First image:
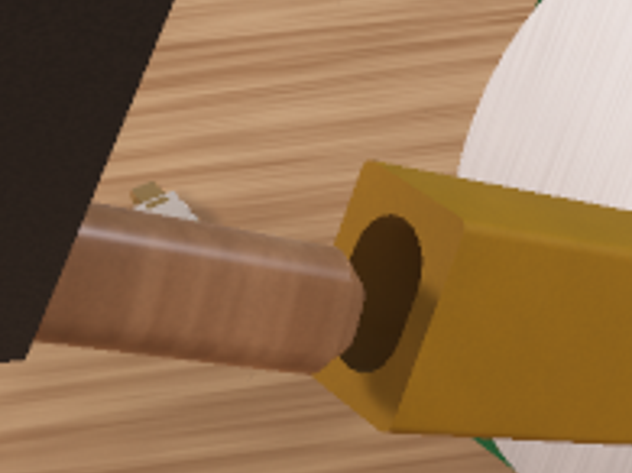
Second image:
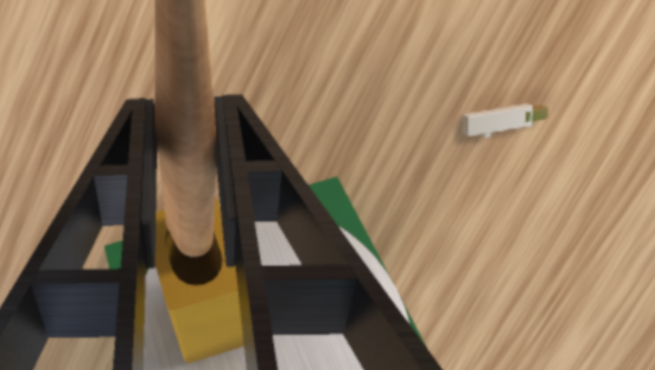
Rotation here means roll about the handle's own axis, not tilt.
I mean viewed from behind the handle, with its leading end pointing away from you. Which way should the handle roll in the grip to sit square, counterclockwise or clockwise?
clockwise
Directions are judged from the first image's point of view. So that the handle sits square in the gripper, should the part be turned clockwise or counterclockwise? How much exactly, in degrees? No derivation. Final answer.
clockwise, 25°
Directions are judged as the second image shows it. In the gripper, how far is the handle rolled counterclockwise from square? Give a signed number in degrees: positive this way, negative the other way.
25
